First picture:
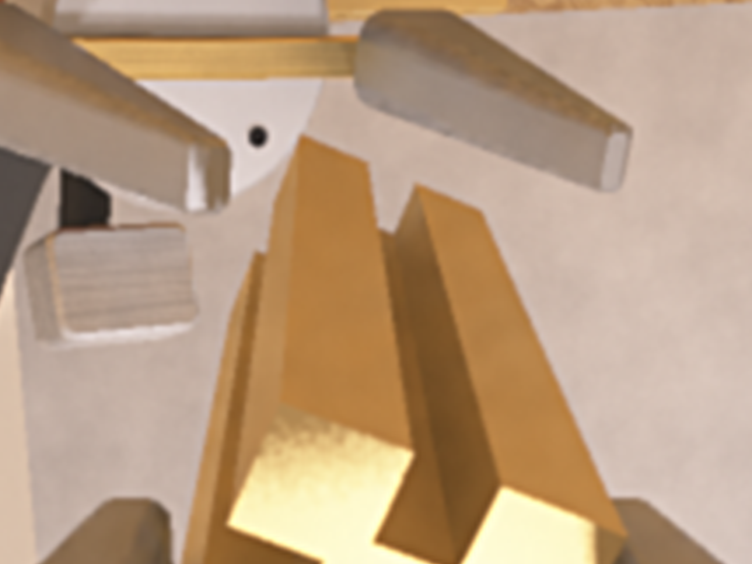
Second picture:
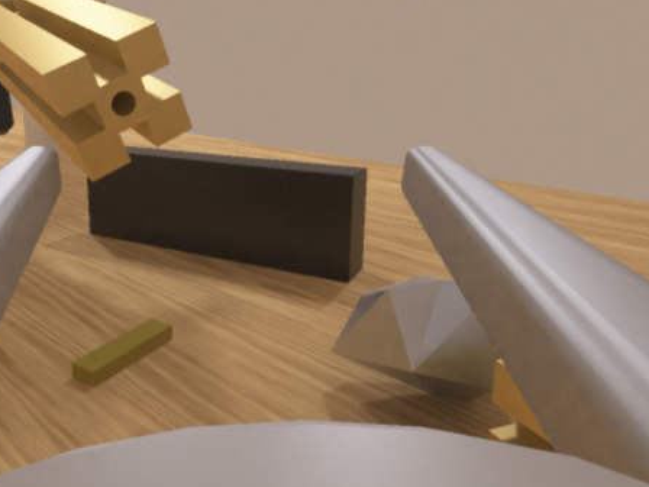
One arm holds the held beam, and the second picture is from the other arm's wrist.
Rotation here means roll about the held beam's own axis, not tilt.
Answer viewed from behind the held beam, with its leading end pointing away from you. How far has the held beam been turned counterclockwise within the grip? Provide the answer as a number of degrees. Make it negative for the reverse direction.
-22
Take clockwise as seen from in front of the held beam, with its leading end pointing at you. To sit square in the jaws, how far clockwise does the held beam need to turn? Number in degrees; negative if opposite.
22
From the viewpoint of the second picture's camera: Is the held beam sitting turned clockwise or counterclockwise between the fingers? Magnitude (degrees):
22° counterclockwise
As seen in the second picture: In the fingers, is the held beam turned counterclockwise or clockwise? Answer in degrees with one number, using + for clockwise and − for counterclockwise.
-22
